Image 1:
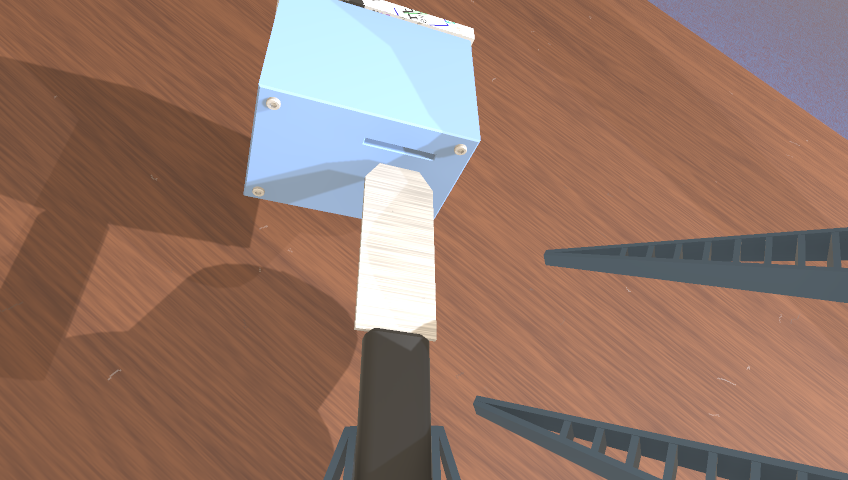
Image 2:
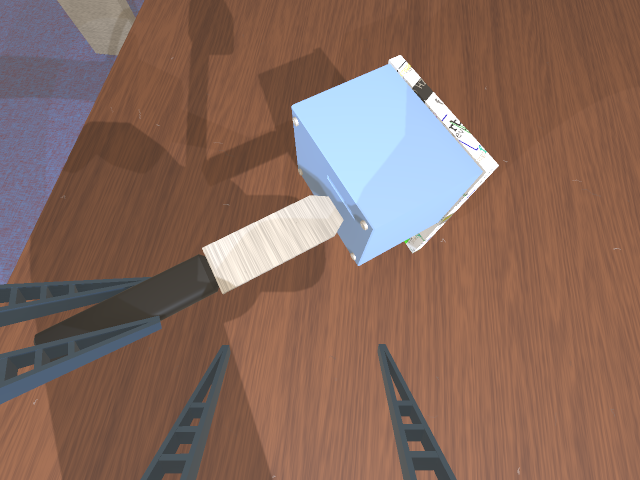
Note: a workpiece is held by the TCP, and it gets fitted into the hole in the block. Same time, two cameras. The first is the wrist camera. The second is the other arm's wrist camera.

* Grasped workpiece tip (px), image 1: (399, 168)
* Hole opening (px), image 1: (400, 149)
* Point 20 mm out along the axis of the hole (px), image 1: (399, 192)
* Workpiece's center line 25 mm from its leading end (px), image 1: (398, 222)
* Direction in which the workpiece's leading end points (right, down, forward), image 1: [-0.01, -0.81, 0.59]
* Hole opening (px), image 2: (340, 197)
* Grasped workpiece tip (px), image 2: (336, 208)
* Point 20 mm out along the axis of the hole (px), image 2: (304, 215)
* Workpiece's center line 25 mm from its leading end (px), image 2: (291, 230)
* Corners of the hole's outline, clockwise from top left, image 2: (327, 175), (355, 217), (354, 219), (327, 178)
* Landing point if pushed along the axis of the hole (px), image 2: (341, 205)
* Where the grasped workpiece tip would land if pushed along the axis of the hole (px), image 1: (399, 161)
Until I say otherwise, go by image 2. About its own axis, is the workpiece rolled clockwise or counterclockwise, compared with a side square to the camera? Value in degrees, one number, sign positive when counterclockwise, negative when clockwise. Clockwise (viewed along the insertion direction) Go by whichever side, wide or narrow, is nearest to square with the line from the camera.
22
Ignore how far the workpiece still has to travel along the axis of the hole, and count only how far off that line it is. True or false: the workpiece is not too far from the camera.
False
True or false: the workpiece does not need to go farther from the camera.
True
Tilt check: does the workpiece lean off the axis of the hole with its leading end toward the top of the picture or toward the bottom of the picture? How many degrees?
0°
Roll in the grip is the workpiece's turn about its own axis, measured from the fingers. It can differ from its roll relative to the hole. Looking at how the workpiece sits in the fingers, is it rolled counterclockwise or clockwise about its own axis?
Clockwise
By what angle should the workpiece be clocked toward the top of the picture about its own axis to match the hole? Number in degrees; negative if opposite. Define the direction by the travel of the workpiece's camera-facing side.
0
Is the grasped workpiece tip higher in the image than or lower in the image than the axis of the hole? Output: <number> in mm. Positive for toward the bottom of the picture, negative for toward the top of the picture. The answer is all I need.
3.7
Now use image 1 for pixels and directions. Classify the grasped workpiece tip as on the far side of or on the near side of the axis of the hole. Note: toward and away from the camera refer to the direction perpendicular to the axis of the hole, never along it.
Far side
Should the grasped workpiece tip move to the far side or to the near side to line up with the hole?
Near side
